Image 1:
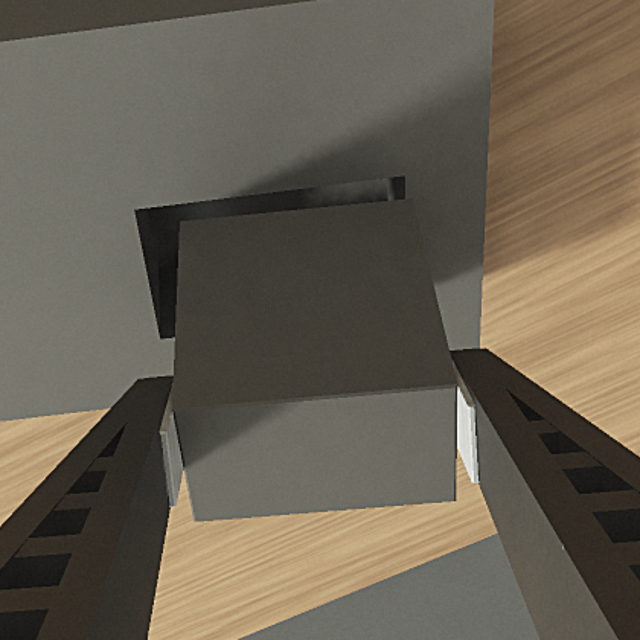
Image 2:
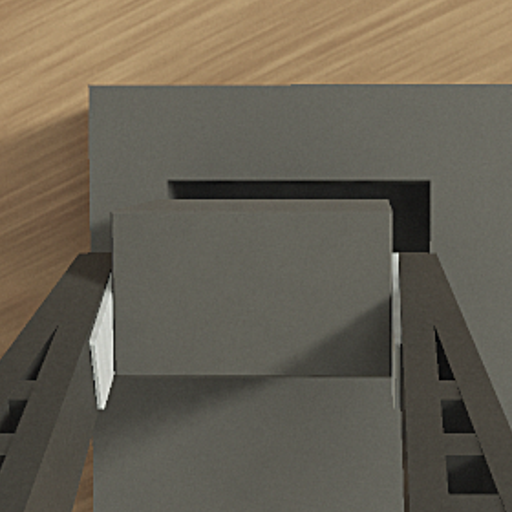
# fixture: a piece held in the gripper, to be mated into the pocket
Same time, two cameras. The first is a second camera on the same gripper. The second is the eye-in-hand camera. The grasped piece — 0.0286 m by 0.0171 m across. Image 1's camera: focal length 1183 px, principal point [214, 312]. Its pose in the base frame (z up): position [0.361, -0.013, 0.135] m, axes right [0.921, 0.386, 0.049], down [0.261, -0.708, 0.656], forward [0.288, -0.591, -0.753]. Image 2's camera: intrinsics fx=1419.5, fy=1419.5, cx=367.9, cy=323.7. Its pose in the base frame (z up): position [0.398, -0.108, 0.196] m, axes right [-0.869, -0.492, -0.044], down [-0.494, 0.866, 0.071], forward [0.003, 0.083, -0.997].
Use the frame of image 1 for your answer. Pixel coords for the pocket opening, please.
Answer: [276, 261]

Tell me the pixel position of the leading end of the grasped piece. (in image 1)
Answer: [300, 264]

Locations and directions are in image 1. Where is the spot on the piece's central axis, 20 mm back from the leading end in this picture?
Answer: [310, 367]

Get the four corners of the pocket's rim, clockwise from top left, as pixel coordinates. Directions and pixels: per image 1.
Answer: [134, 209], [405, 175], [407, 309], [160, 339]

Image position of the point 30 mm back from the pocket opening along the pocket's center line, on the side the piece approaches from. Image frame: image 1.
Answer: [300, 433]

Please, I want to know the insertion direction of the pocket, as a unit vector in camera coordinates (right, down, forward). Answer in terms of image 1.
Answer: [-0.05, -0.66, 0.75]

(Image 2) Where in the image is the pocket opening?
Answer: [298, 266]

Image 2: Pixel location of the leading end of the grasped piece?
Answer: [274, 266]

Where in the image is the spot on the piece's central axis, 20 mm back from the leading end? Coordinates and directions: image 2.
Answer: [262, 281]

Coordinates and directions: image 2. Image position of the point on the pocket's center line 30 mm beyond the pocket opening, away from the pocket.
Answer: [272, 275]

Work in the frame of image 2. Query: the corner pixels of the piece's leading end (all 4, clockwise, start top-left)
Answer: [159, 198], [387, 198], [387, 333], [161, 333]

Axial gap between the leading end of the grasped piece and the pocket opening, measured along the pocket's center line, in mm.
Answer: 1.2 mm

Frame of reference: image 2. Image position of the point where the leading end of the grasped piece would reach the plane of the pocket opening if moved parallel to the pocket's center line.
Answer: [275, 266]

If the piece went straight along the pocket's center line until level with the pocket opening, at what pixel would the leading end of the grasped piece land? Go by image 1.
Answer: [299, 258]

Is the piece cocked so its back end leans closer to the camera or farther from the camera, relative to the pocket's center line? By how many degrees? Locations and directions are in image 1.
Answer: 3° closer

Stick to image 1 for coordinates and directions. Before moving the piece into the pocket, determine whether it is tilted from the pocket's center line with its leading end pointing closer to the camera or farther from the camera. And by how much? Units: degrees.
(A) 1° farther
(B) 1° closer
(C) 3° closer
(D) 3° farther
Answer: D

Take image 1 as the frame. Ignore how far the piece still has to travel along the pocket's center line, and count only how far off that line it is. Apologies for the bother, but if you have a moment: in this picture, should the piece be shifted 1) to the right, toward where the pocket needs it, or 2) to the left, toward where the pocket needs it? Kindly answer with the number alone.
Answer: 2

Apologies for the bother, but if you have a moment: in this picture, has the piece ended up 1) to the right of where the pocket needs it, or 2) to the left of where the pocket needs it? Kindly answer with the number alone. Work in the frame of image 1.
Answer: 1

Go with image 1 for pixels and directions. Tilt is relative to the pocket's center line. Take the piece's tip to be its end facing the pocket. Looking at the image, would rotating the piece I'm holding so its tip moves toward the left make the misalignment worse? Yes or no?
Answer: No

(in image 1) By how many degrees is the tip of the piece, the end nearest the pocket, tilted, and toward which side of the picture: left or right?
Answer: 2° to the right
